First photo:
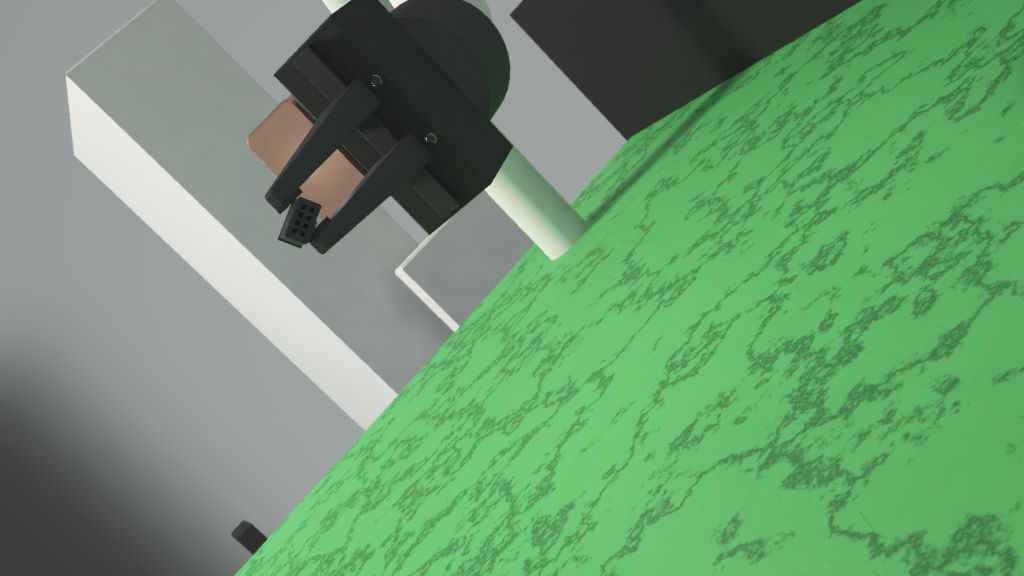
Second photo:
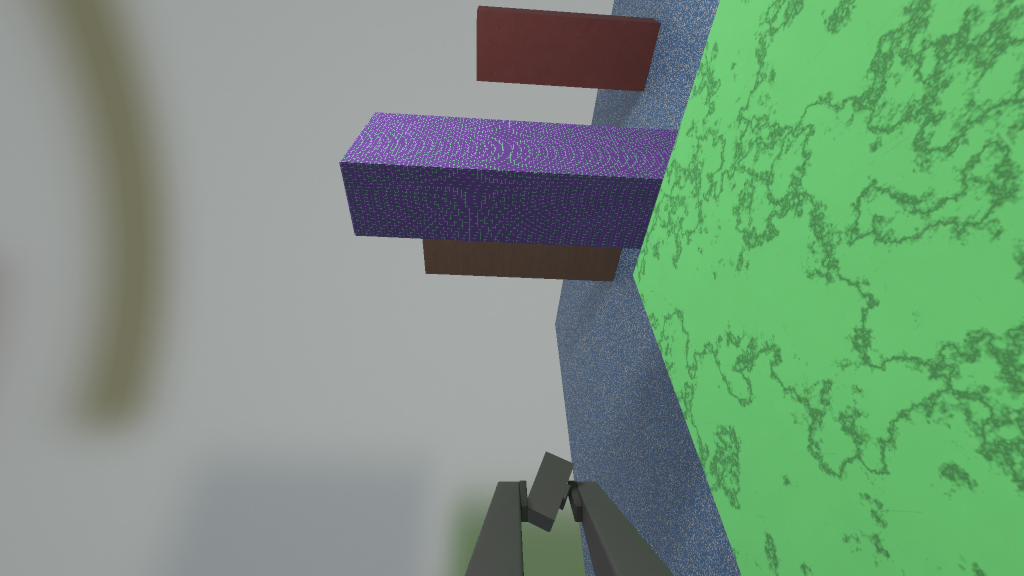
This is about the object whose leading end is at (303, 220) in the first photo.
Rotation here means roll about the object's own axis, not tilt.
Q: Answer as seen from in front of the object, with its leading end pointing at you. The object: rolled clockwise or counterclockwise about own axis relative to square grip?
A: counterclockwise
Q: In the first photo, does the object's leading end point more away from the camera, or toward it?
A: toward
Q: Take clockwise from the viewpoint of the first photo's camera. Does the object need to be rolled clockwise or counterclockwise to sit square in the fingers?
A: clockwise
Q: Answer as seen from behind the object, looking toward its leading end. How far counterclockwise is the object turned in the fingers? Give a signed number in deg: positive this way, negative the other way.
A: -24
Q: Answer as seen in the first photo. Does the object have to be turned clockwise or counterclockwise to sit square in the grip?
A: clockwise
